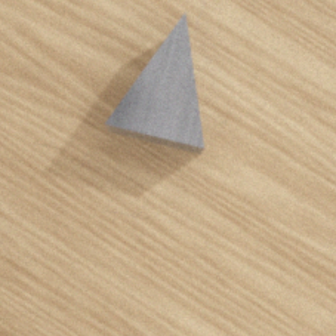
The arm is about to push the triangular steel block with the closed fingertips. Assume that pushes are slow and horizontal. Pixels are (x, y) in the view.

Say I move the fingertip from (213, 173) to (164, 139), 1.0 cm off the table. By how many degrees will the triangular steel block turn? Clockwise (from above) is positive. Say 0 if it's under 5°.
0
